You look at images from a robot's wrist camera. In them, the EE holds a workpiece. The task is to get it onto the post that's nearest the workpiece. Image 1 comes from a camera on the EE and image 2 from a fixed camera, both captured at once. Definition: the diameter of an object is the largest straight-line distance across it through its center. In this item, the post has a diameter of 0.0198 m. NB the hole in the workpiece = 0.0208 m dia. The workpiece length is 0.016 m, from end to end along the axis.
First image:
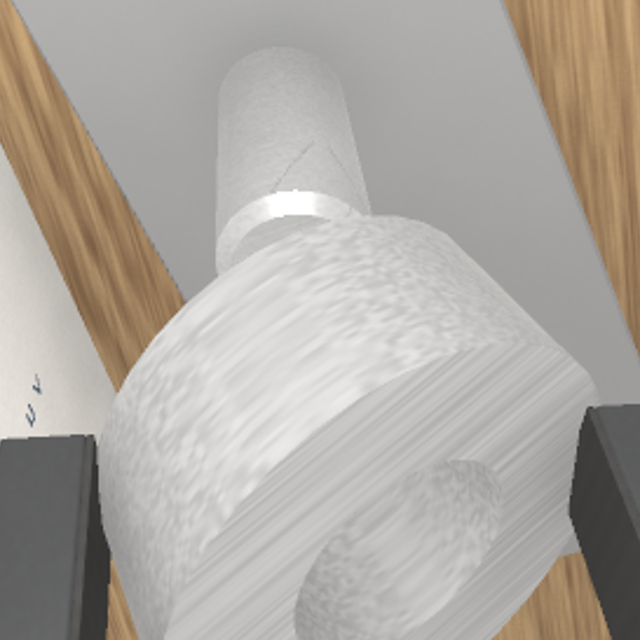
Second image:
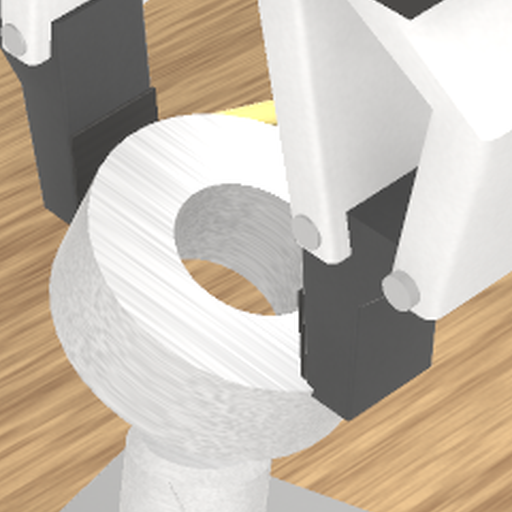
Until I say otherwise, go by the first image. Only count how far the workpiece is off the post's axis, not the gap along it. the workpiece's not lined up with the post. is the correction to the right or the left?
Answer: to the right
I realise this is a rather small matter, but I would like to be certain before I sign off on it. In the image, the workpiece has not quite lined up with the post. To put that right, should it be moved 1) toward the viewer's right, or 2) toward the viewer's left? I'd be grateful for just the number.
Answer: 1
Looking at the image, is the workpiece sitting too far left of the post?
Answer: Yes
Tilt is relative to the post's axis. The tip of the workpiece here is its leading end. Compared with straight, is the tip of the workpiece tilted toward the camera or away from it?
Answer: The tip is tilted 3.9° toward the camera.
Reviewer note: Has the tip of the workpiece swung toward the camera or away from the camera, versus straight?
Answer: The tip has swung 3.9° toward the camera.
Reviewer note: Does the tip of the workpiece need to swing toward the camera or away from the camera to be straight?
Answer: The tip needs to swing 3.9° away from the camera.
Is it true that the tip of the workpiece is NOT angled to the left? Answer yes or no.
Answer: no
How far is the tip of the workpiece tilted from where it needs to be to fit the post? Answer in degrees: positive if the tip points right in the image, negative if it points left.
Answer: -25.1°
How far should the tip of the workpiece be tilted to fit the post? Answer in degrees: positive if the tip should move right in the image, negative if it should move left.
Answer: +25.1°
